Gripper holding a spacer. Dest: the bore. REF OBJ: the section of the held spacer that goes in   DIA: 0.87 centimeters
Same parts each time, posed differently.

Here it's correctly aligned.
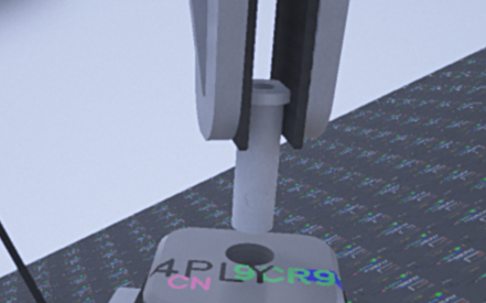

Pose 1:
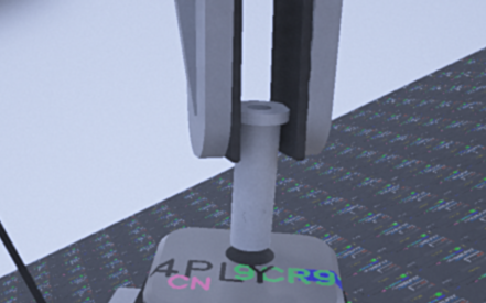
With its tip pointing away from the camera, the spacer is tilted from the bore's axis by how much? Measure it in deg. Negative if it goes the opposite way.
-2
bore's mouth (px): (249, 254)

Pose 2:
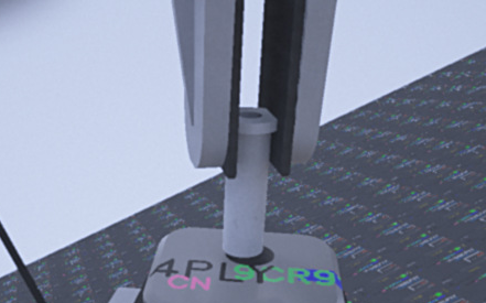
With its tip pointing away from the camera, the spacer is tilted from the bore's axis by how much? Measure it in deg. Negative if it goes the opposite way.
0
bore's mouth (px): (249, 254)

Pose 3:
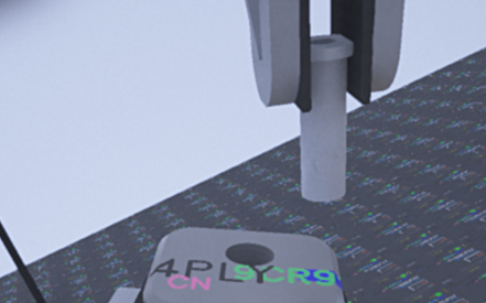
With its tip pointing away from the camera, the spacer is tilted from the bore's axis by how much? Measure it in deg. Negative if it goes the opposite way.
1
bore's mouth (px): (249, 254)

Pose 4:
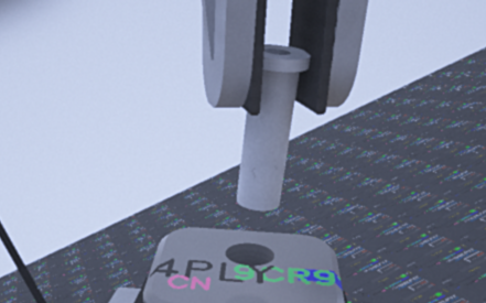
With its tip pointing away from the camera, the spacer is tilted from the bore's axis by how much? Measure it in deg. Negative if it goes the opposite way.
1
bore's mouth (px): (249, 254)

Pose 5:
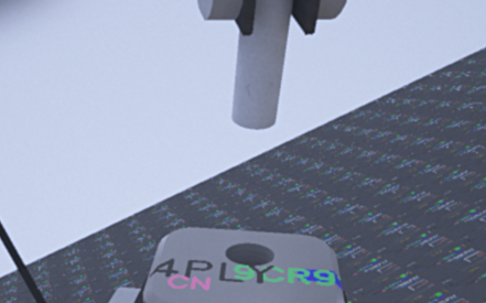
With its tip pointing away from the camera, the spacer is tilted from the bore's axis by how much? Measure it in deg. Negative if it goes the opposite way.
11
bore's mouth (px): (249, 254)
